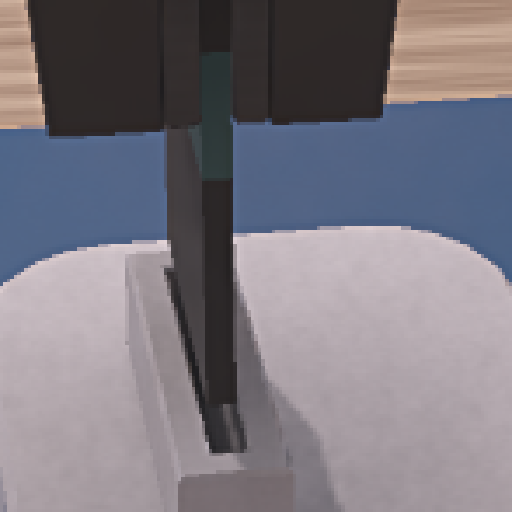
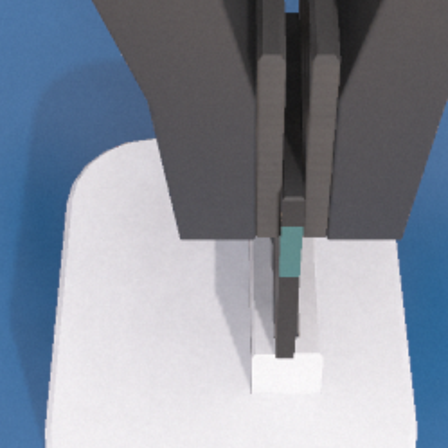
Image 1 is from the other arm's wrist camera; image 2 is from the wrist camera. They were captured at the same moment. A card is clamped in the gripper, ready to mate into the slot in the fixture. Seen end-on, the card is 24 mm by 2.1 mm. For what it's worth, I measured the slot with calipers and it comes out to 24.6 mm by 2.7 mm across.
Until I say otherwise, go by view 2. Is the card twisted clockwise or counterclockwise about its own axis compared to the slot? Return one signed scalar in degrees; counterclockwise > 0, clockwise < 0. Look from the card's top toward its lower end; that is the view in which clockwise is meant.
-1
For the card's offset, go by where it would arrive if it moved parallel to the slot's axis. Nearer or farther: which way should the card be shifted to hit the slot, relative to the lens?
Farther
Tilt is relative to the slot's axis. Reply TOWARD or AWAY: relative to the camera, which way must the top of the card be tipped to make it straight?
AWAY
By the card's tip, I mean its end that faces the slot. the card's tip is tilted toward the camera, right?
no
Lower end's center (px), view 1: (200, 320)
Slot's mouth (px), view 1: (205, 354)
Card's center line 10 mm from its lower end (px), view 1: (197, 201)
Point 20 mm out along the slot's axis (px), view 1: (202, 113)
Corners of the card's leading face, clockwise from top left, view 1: (167, 243), (194, 241), (236, 405), (206, 407)
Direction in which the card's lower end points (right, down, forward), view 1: [-0.04, 0.83, 0.55]
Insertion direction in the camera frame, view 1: [-0.05, 0.81, 0.58]
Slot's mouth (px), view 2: (283, 248)
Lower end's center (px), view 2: (283, 269)
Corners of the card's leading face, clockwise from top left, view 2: (273, 186), (289, 187), (294, 359), (275, 359)
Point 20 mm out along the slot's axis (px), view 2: (287, 143)
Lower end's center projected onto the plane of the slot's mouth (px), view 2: (283, 272)
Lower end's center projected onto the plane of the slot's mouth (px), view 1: (200, 328)
